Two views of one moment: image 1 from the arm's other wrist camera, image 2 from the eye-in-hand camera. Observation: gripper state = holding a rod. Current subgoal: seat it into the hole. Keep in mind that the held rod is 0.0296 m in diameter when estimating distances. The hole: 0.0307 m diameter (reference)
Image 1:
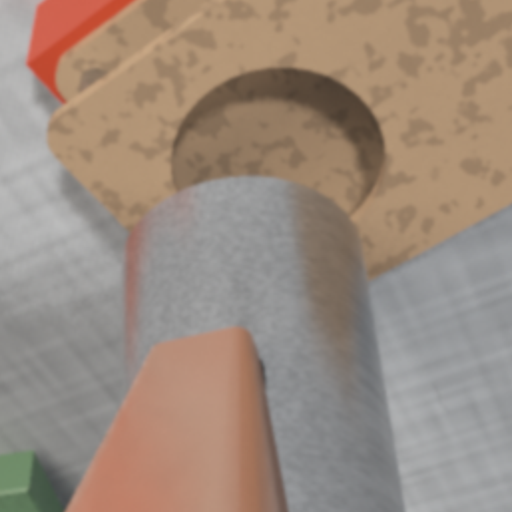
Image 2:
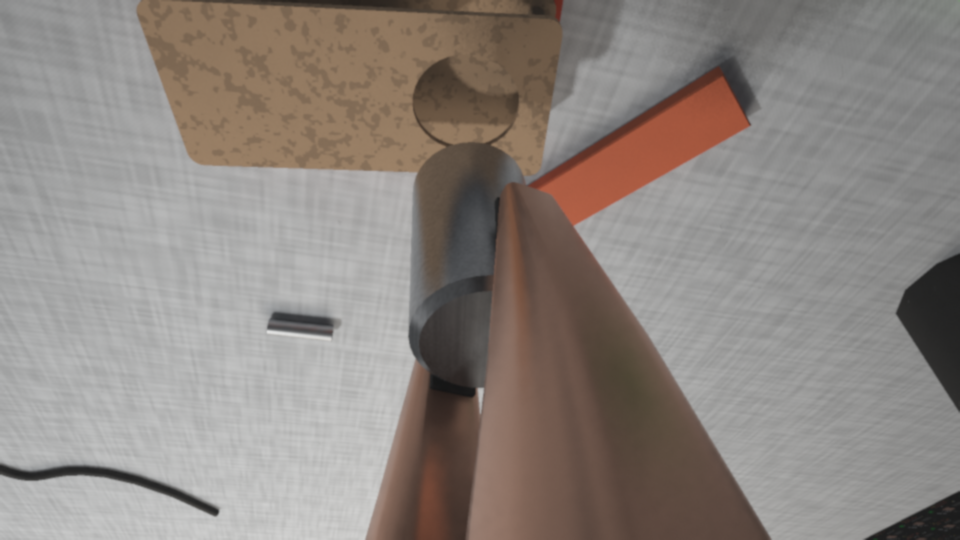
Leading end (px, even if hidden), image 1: [241, 256]
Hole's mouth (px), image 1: [278, 166]
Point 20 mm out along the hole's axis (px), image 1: [284, 255]
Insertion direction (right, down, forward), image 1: [-0.02, -0.77, 0.63]
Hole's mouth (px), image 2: [466, 105]
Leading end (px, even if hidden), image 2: [469, 190]
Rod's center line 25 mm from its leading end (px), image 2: [475, 245]
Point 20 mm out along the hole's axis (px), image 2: [466, 145]
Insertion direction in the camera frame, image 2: [-0.02, -0.72, 0.69]
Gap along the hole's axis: 27.9 mm
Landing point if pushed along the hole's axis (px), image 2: [468, 131]
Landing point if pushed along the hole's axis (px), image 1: [237, 127]
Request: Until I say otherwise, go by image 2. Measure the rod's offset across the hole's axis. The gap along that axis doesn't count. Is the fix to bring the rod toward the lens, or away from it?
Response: Toward the lens, 8.5 mm.
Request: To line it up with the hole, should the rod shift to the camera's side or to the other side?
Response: the camera's side
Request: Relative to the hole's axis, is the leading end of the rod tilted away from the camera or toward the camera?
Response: Away
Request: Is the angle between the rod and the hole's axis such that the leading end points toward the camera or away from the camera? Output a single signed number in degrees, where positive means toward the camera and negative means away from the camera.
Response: -8
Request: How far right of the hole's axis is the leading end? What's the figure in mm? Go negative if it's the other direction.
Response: 0.5
